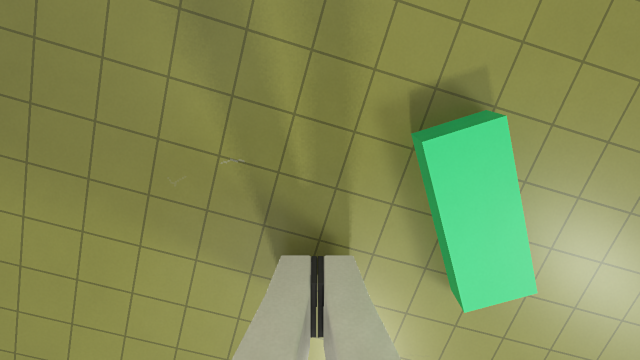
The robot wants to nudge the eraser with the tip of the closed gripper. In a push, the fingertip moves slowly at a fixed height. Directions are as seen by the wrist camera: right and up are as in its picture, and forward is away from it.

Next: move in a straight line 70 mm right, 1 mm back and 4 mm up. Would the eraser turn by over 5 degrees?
Yes.

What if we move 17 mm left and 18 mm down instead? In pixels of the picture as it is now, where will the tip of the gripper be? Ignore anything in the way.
[261, 341]
